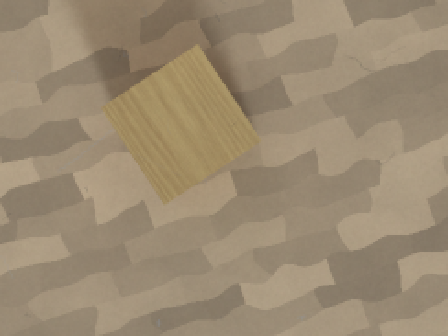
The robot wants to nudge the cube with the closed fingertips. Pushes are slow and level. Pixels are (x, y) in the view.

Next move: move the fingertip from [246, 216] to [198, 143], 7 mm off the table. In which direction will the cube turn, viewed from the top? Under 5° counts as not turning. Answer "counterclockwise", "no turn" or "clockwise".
no turn

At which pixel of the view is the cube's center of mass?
[183, 123]
